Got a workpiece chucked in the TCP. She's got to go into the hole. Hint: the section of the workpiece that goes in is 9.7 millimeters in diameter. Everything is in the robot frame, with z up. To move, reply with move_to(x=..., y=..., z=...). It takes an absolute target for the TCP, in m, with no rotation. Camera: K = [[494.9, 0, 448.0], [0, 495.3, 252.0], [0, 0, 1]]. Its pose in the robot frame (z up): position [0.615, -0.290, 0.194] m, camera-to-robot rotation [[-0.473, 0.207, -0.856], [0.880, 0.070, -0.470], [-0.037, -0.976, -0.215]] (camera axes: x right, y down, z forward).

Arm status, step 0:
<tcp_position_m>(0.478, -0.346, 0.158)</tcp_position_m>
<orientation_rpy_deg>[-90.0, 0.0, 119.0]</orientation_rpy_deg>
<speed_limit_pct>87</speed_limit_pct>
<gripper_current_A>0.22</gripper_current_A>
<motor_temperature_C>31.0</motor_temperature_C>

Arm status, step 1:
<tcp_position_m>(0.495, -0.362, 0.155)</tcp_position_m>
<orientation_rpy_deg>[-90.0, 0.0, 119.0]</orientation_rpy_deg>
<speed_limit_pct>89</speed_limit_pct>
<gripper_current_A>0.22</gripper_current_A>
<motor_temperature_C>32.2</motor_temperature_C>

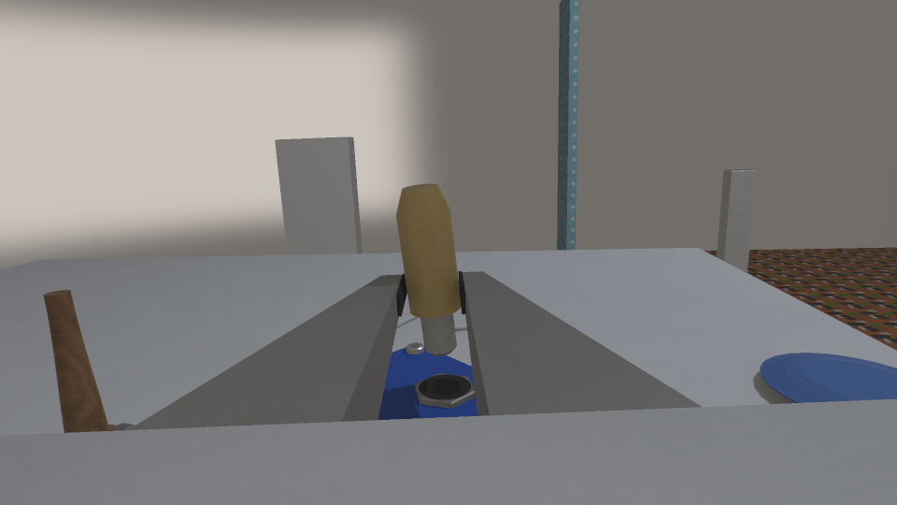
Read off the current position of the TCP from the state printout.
(0.495, -0.362, 0.155)
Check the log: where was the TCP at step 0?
(0.478, -0.346, 0.158)
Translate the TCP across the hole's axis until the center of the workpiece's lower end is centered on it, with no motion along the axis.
move_to(x=0.498, y=-0.360, z=0.155)
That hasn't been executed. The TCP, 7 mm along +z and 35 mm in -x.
move_to(x=0.460, y=-0.362, z=0.162)
